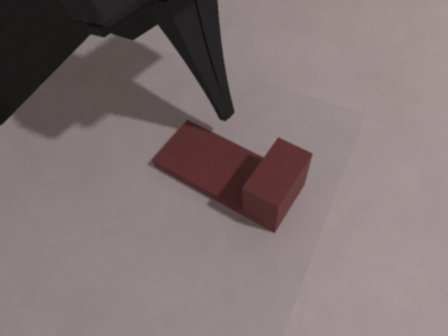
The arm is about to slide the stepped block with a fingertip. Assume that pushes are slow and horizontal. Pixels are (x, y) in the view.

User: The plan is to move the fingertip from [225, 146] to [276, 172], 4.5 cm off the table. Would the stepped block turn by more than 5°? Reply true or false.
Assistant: false
